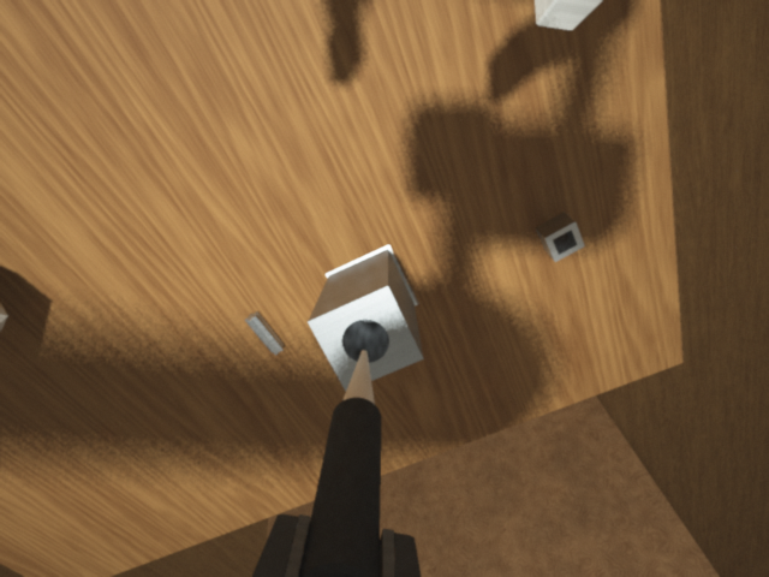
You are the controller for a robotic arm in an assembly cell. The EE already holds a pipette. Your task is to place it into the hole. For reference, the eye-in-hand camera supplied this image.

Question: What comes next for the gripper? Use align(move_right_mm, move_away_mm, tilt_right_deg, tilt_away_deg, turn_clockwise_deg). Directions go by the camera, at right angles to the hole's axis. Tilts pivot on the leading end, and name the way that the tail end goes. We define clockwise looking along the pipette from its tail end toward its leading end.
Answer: align(0.0, -1.0, 0, 1, 0)
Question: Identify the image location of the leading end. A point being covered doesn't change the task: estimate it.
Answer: [364, 352]
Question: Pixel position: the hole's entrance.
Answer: [365, 341]
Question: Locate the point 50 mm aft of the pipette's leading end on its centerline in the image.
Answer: [356, 421]
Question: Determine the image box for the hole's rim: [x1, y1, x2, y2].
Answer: [342, 319, 389, 363]
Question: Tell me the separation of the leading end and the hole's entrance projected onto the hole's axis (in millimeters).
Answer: 9 mm
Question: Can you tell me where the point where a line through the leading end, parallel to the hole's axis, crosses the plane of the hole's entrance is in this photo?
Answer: [365, 343]
